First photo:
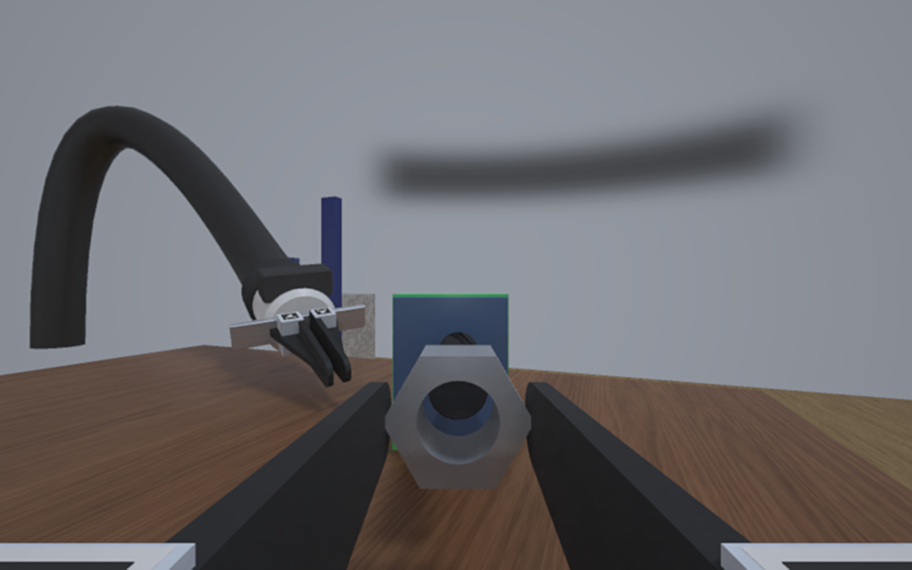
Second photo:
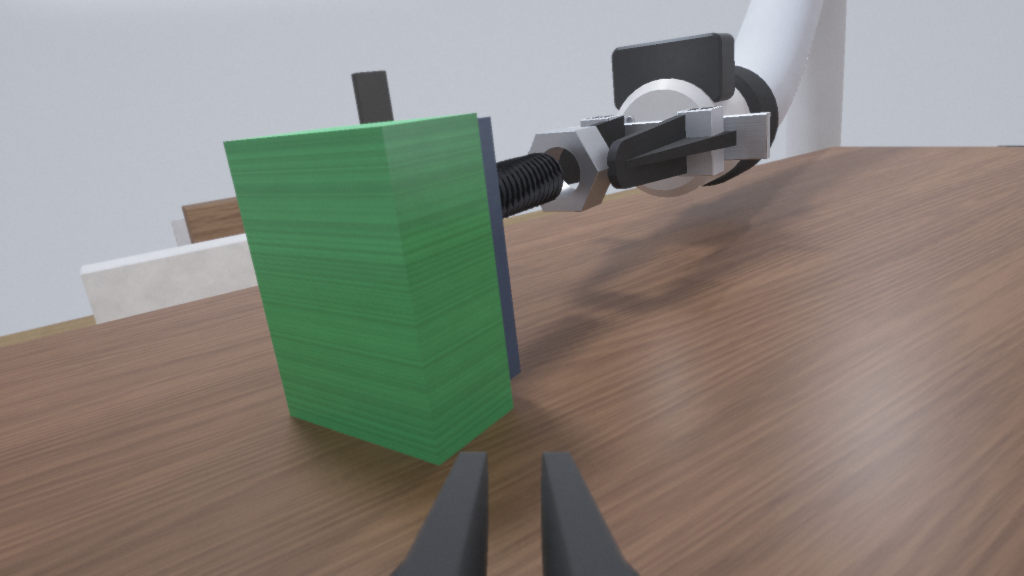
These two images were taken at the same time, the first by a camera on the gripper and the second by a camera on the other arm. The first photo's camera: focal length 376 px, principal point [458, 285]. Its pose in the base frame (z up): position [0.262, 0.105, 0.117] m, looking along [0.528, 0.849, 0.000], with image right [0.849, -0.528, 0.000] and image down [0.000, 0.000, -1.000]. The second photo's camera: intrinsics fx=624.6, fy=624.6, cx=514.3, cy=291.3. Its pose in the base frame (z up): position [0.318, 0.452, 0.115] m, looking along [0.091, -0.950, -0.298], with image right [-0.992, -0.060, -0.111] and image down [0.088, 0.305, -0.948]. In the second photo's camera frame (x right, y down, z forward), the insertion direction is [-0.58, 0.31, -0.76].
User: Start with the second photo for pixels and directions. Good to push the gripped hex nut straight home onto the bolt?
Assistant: Yes. It's lined up and straight, so slide it straight on.
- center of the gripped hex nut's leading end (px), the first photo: [458, 400]
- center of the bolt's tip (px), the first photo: [458, 390]
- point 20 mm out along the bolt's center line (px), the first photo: [458, 411]
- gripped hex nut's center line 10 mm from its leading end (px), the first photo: [458, 412]
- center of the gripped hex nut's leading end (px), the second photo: [558, 172]
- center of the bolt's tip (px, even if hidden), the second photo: [543, 177]
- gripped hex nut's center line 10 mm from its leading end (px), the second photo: [570, 168]
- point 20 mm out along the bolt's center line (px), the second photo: [569, 169]
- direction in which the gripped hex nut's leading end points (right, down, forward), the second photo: [-0.58, 0.31, -0.76]
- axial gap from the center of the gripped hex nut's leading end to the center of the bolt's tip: 11.2 mm
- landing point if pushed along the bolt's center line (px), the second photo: [543, 177]
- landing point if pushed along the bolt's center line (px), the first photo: [458, 390]
